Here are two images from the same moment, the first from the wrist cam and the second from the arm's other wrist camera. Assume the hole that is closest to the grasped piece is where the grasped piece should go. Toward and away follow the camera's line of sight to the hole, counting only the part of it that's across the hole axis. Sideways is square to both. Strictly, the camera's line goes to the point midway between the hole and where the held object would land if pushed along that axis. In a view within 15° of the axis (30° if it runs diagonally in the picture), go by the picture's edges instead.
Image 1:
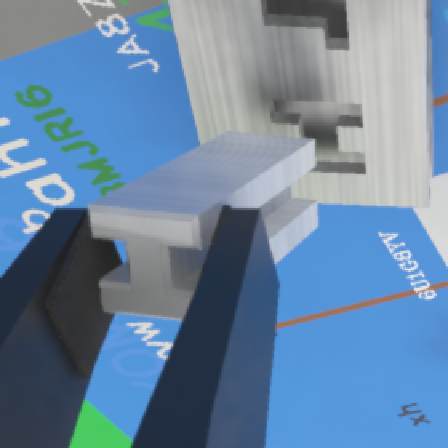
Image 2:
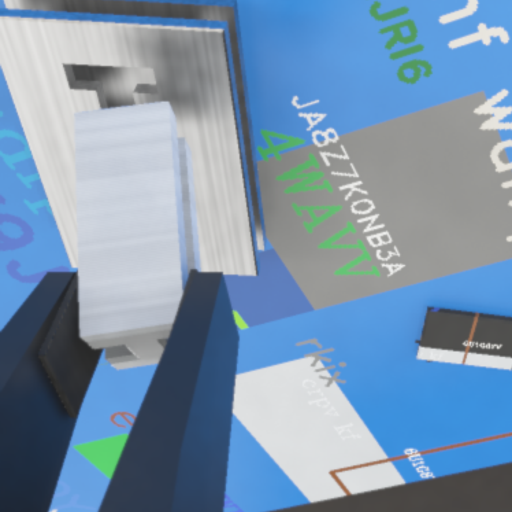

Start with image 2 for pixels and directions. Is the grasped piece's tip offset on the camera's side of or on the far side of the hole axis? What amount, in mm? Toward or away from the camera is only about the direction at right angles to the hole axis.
4.9 mm to the camera's side
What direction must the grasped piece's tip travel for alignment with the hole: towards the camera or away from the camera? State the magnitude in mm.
4.9 mm away
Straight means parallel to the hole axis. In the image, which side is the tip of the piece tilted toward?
Left
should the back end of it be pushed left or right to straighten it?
left
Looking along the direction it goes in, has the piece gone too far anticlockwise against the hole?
Yes
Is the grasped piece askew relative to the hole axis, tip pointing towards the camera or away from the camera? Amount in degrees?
14 degrees towards
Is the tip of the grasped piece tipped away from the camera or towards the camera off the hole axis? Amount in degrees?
14 degrees towards
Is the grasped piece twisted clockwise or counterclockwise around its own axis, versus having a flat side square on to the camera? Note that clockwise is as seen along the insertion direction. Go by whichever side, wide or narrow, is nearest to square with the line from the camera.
counterclockwise
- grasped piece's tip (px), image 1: [275, 178]
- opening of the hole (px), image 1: [318, 138]
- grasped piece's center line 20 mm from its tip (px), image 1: [227, 210]
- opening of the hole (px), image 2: [117, 105]
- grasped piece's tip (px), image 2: [135, 130]
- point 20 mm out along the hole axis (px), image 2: [88, 160]
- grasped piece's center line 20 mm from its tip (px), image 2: [140, 218]
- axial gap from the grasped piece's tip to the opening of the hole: 10.9 mm
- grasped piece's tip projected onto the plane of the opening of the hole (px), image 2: [149, 100]
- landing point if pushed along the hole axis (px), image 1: [285, 142]
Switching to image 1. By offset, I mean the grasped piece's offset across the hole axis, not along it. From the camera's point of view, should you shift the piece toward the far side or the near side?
The near side
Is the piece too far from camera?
Yes
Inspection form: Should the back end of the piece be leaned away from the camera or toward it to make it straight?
The back end should be leaned 19° away from the camera.
